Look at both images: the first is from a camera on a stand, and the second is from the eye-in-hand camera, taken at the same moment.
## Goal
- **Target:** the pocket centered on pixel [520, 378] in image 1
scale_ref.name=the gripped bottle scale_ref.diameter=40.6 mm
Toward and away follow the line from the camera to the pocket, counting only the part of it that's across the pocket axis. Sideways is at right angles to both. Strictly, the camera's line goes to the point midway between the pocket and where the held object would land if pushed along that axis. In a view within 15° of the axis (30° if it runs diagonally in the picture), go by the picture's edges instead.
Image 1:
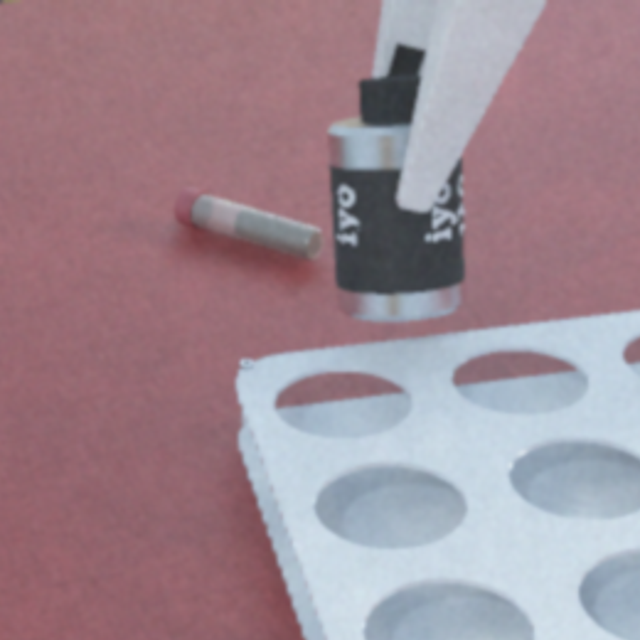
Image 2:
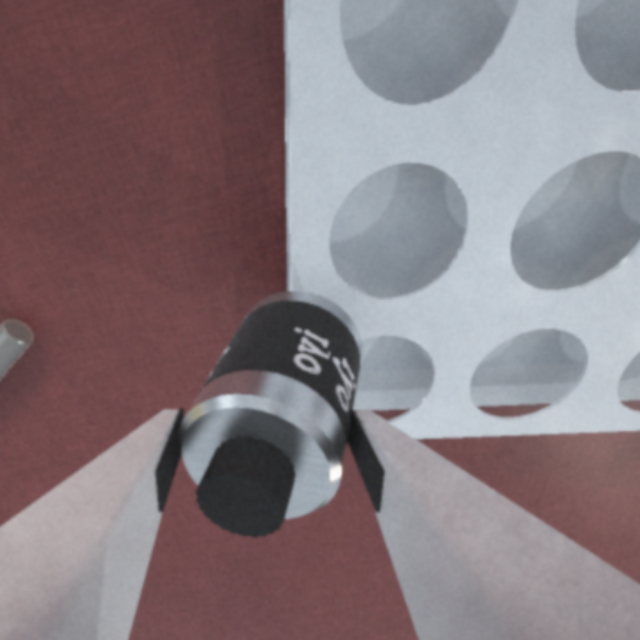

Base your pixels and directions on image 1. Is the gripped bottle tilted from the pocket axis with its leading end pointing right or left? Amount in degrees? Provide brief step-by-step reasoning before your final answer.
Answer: Leading end at [401, 307]
50 mm back along its center line: [394, 144]
If it were straight, that would be at [404, 155]
The difference has a component of 12.1 px left
At about 3.33 px/mm, that's 12.1 / 3.33 = 3.6 mm
Its rear end leans asin(3.6 / 50) = 4° that way, so its leading end points right
So: Right, 4°
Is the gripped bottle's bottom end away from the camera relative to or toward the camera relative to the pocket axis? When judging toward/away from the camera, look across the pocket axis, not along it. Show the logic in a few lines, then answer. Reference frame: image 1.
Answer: Image 1: leading end at [401, 307], pocket at [520, 378]
Image 2: leading end at [300, 345], pocket at [397, 237]
Let g be the gap along the axis, d the offset away from image 1's camera, and s the offset to the right in image 1
s ≈ -38.1 mm
In image 1 it looks 19.9 mm out along the axis: 0.87 g + 0.5 d + 0.02 s = 19.9
In image 2 it looks 9.1 mm out along the axis: 0.42 g - 0.76 d - 0.5 s = 9.1
Solving: g = 12.3 mm, d = 19.9 mm
So: Away
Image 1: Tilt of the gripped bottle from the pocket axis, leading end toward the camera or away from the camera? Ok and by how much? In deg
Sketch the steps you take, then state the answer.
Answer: If it were straight, the gripped bottle would be seen about 63° from end-on
It's seen about 77° from end-on
Its rear end leans 77 - 63 = 14° away from the camera, so its leading end points toward the camera
So: Toward, 14°
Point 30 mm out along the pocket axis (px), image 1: [526, 290]
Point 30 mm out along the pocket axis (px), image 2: [425, 277]
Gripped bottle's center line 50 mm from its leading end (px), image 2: [261, 448]
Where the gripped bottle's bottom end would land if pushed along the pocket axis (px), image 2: [297, 327]
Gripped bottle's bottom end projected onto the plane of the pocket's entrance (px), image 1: [400, 342]
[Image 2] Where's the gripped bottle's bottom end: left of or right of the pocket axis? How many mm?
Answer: Left, 39.6 mm
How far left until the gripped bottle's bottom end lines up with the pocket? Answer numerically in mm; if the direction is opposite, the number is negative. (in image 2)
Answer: -39.6
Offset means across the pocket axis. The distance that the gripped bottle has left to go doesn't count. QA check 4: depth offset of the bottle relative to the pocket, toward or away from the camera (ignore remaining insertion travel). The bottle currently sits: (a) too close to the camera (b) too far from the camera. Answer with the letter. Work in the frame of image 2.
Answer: b
